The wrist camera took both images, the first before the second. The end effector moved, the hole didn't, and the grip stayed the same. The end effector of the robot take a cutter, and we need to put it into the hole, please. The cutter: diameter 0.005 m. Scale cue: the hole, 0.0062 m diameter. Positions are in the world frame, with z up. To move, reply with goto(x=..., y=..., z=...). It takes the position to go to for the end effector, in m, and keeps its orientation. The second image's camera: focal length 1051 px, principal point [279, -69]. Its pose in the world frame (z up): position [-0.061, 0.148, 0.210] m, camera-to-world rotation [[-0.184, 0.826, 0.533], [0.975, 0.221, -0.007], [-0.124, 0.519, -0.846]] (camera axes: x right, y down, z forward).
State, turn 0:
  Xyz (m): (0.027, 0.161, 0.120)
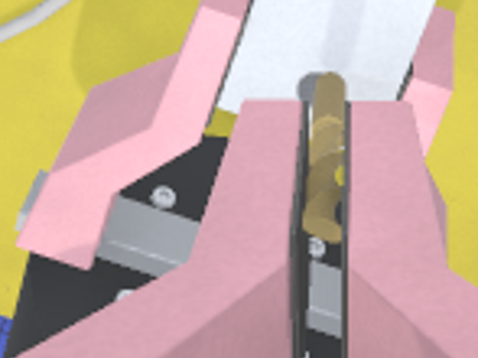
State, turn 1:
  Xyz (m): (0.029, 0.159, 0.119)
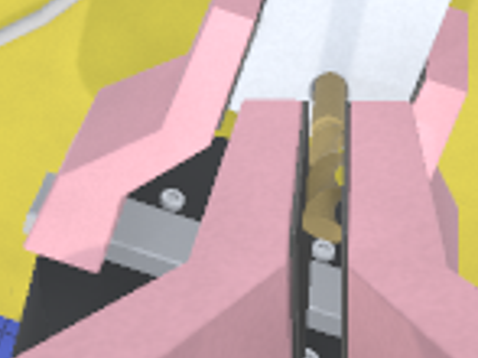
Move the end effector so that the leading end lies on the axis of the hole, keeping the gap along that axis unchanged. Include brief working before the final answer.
Now at (0.029, 0.159, 0.119)
Move by (0.001, 0.000, 0.000)
x: 0.029 + 0.001 = 0.030
y: 0.159 + 0.000 = 0.159
z: 0.119 + 0.000 = 0.119
Answer: goto(x=0.030, y=0.159, z=0.119)
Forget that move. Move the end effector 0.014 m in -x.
goto(x=0.015, y=0.159, z=0.119)
